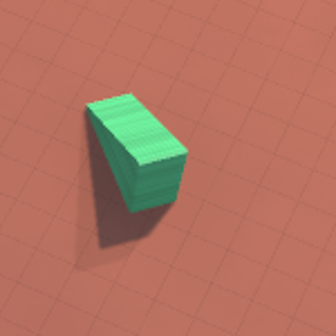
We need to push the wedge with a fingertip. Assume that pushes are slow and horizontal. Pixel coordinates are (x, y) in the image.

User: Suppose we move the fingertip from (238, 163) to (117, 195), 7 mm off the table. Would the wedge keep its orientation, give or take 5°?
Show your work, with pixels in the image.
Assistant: In the image, it goes mostly left.
The center of mass is at (139, 152). Projected to the push's height, it's at (138, 160).
The push's line passes below the center of mass.
Pushing left, below the center of mass, turns it clockwise.
Answer: No
